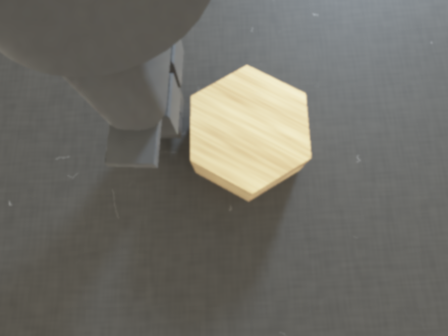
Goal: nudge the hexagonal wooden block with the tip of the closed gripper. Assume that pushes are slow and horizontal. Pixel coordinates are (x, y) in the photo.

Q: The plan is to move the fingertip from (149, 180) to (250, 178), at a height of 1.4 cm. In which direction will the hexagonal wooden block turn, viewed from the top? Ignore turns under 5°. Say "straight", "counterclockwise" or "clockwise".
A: counterclockwise
